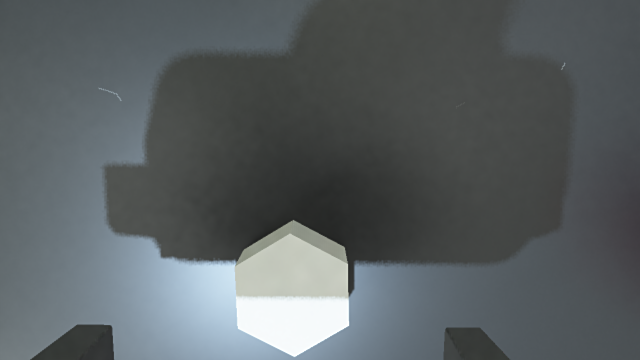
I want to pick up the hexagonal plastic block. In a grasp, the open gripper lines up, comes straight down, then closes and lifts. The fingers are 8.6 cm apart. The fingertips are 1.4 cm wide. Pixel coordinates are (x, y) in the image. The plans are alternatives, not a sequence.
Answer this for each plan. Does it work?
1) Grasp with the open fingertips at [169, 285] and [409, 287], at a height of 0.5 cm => Yes.
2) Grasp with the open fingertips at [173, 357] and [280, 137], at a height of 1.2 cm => No.
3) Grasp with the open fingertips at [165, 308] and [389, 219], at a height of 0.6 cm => Yes.
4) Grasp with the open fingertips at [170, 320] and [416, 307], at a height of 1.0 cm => Yes.
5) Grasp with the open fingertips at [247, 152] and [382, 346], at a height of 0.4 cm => Yes.
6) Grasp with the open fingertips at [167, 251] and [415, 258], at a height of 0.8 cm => Yes.
